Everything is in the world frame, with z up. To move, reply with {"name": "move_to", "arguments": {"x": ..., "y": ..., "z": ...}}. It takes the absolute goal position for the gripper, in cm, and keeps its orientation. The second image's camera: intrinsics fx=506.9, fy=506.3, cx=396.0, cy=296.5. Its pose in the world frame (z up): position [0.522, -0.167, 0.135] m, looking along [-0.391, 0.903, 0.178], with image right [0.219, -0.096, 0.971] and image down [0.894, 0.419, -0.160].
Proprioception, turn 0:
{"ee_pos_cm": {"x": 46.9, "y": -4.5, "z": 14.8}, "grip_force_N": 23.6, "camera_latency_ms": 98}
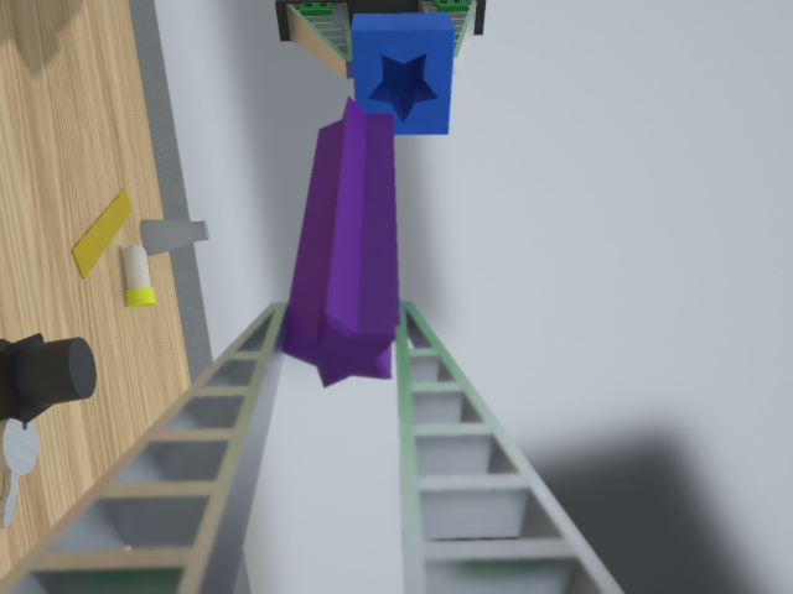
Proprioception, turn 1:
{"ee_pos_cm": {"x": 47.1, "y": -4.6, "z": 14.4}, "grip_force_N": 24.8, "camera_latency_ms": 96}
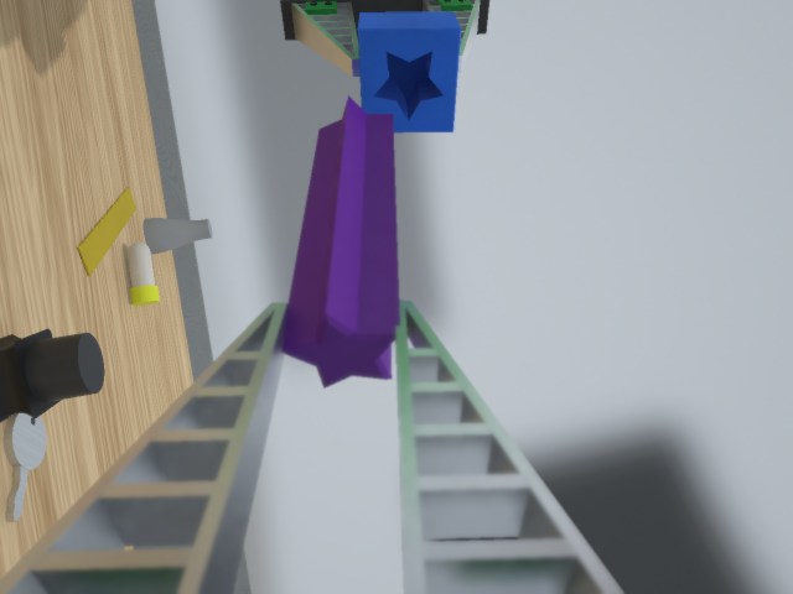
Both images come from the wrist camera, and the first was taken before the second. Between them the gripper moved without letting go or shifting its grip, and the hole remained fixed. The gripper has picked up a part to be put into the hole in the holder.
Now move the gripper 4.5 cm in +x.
{"name": "move_to", "arguments": {"x": 51.6, "y": -4.6, "z": 14.4}}

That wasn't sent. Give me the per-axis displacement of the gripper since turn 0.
{"x": 0.2, "y": -0.1, "z": -0.4}

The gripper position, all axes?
{"x": 47.1, "y": -4.6, "z": 14.4}
